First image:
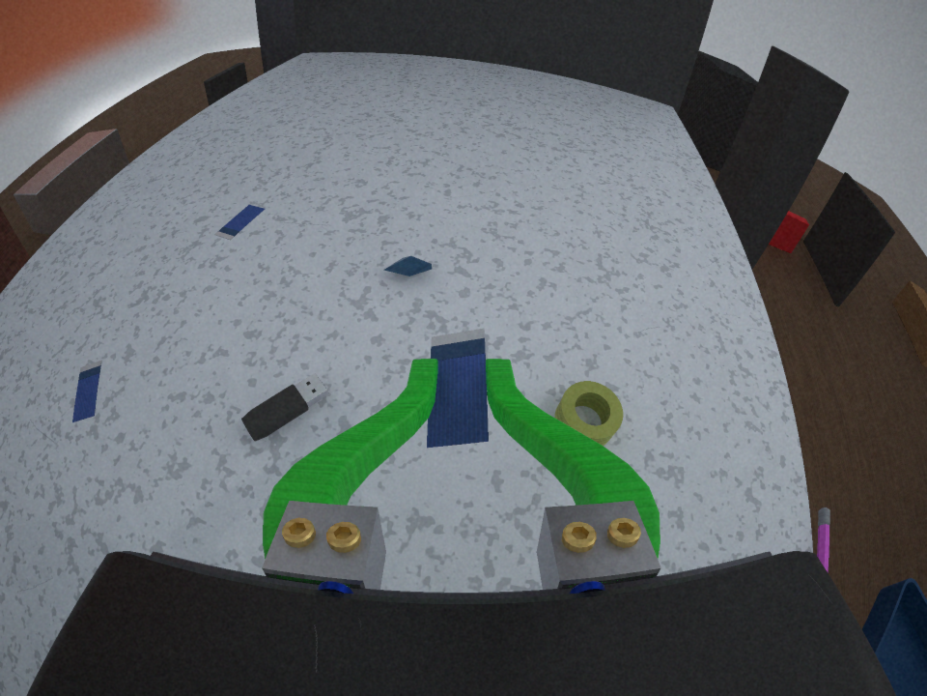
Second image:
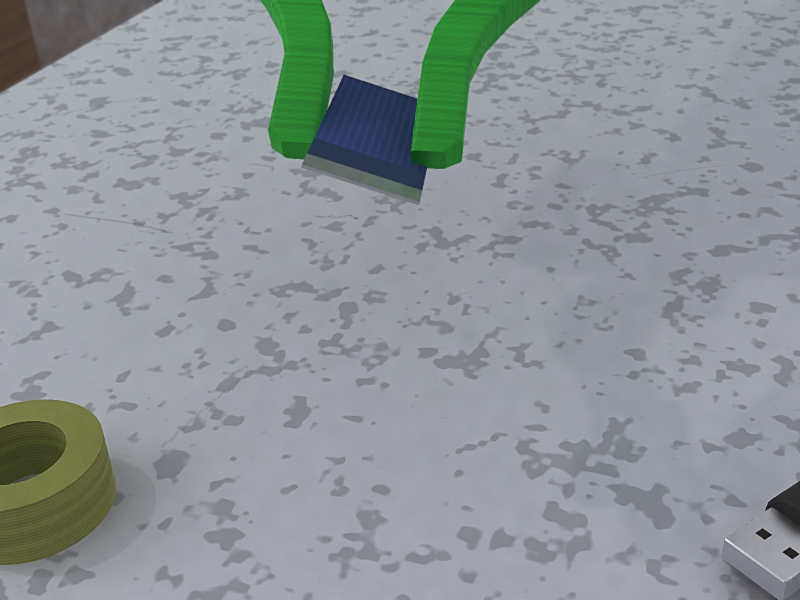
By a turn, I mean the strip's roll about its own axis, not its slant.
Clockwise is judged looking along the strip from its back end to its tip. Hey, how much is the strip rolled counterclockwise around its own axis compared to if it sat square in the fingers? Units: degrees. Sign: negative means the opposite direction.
15.2

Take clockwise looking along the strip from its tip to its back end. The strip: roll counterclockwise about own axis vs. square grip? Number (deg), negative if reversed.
-15.2

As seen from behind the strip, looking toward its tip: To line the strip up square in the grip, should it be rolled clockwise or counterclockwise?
clockwise
